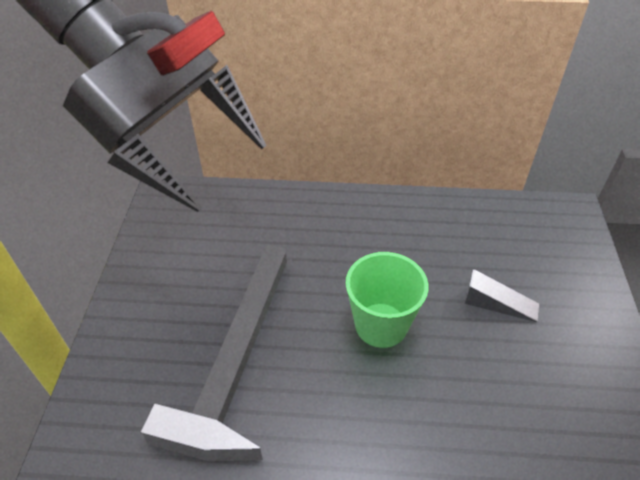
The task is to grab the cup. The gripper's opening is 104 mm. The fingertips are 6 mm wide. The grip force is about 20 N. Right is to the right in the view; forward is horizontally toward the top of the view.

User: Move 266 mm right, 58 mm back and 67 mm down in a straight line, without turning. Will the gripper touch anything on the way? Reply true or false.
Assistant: false
